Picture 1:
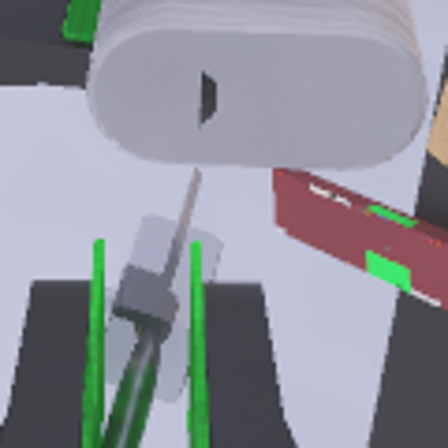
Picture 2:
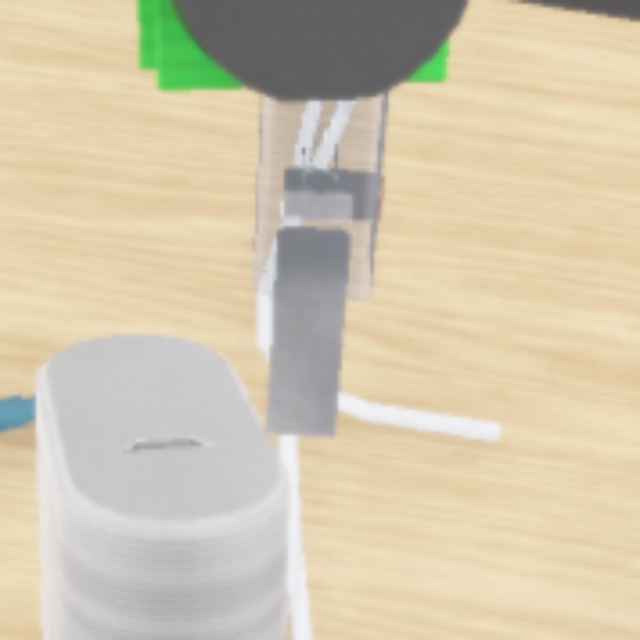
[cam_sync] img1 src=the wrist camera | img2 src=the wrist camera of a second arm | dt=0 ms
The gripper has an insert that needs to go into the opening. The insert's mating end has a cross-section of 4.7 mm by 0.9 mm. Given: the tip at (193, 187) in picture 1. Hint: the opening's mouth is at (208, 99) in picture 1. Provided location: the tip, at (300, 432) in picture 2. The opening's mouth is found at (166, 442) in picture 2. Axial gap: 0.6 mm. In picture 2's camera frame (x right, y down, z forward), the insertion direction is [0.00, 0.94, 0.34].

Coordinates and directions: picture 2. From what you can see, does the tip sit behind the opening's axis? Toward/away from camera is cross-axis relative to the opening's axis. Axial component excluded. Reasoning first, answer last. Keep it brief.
Picture 2: tip at (300, 432), opening at (166, 442)
Picture 1: tip at (193, 187), opening at (208, 99)
Let g be the gap along the axis, d the offset away from picture 2's camera, and s the offset to the right in picture 2
s ≈ 9.1 mm
In picture 2 it looks 0.7 mm out along the axis: 0.9 g + 0.44 d - 0.02 s = 0.7
In picture 1 it looks -1.0 mm across the axis (right is positive): 0.98 d - 0.19 s = -1.0
Solving: g = 0.6 mm, d = 0.7 mm
Answer: yes
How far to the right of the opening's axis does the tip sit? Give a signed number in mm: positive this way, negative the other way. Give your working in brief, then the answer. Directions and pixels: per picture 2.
Tip at (300, 432), opening at (166, 442)
Gap along the axis ≈ 0.6 mm
Pushed straight in, it lands at (300, 440)
Its miss has a component of 133.7 px to the right
Scale that way ≈ 14.65 px/mm
Offset = 133.7 / 14.65 = 9.1 mm
Answer: 9.1
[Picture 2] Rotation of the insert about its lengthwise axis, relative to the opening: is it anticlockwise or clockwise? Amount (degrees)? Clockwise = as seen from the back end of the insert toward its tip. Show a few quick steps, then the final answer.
Across its tip, its midline runs from (267, 430) to (333, 434)
Matched to the opening, that would run from (268, 434) to (331, 429)
So it's rolled about 15° clockwise
Answer: clockwise, 15°
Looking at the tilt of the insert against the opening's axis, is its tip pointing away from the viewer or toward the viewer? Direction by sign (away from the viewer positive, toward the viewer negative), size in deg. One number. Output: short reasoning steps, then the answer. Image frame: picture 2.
Tip at (300, 432)
20 mm back along its center line: (319, 161)
If it were straight, that would be at (310, 149)
The difference has a component of 10.0 px toward the viewer
At about 4.34 px/mm, that's 10.0 / 4.34 = 2.3 mm
Its back end leans asin(2.3 / 20) = 7° that way, so its tip points away from the viewer
Answer: 7
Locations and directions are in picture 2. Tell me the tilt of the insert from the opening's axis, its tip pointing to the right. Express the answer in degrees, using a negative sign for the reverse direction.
-1
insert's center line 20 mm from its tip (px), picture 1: (158, 312)
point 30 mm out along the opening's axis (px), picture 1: (199, 289)
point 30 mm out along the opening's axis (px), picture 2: (167, 4)
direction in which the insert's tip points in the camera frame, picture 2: [-0.02, 0.90, 0.44]
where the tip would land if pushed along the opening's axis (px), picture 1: (193, 183)
